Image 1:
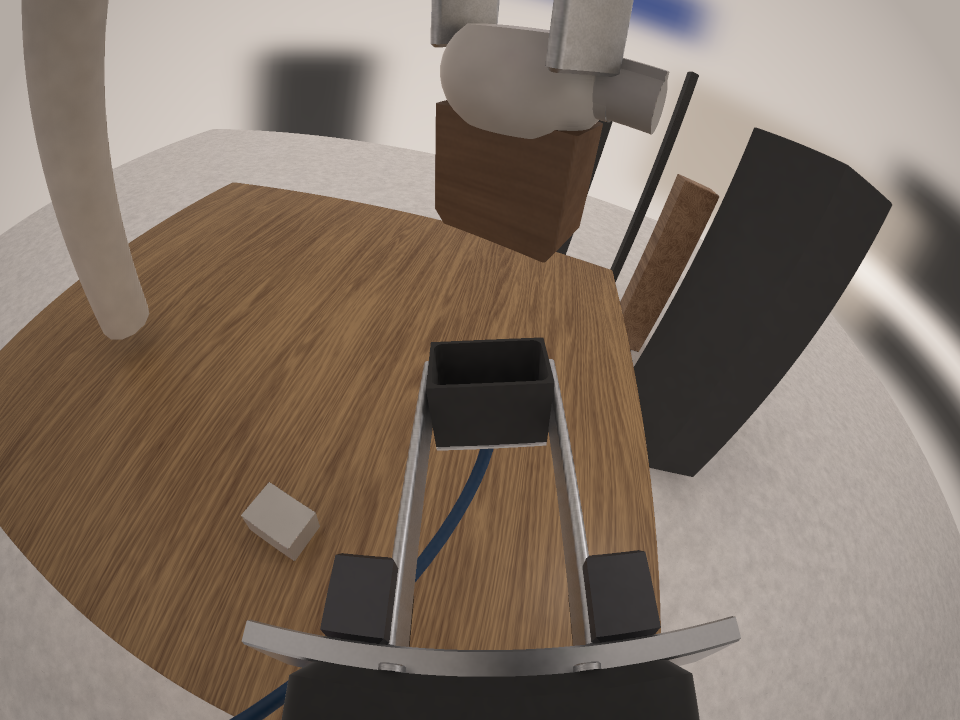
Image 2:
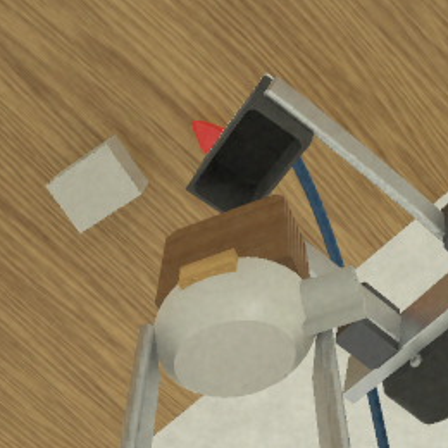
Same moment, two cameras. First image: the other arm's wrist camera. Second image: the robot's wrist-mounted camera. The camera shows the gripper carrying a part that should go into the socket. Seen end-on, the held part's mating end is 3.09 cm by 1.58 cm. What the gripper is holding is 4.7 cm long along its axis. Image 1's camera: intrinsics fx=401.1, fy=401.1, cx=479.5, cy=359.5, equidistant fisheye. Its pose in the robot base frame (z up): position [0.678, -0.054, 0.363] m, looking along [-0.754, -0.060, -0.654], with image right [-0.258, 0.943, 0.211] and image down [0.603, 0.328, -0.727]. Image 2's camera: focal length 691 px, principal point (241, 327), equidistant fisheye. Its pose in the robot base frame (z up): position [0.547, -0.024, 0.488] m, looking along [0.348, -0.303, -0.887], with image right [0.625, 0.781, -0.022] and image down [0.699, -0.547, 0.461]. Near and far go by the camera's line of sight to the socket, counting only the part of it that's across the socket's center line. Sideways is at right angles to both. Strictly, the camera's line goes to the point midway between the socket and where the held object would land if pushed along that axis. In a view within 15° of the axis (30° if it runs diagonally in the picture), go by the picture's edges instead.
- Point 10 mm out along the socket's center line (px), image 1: (488, 334)
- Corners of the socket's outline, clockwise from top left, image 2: (250, 106), (304, 144), (241, 223), (190, 188)

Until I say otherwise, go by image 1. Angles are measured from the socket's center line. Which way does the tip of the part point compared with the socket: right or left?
Left
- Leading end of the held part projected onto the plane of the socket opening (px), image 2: (265, 163)

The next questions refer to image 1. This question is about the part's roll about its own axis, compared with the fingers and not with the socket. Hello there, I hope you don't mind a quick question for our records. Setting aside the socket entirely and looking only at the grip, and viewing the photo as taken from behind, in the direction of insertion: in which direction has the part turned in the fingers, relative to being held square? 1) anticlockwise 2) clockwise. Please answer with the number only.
1

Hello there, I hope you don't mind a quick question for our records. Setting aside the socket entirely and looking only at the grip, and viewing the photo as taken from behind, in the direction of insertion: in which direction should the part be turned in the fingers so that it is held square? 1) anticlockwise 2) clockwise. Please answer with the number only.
2
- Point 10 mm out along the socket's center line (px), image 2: (239, 180)

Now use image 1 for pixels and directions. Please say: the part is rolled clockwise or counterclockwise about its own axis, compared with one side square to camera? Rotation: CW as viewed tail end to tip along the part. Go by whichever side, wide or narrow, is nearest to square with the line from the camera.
Clockwise
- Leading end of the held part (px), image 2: (235, 234)
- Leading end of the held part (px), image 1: (505, 229)

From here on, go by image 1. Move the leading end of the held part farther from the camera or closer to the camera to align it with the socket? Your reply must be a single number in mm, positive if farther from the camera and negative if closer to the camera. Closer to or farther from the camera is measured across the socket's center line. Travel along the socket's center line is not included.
3.8

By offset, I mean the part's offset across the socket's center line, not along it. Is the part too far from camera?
No
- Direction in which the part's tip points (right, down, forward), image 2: [0.00, -0.63, 0.78]
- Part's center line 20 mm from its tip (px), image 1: (515, 150)
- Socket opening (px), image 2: (245, 166)
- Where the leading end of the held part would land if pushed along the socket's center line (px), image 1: (505, 369)
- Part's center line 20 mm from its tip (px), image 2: (235, 281)

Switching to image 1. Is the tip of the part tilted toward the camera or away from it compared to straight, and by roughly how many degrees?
Away from the camera, 9.7°

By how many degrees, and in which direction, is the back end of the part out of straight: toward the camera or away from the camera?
9.7°, toward the camera
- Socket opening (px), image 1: (488, 361)

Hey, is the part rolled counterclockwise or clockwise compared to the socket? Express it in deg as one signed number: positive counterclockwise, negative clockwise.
-34.2

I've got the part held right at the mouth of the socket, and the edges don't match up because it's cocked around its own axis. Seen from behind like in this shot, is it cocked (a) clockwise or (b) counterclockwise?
a

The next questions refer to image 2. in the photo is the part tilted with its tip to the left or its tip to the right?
left
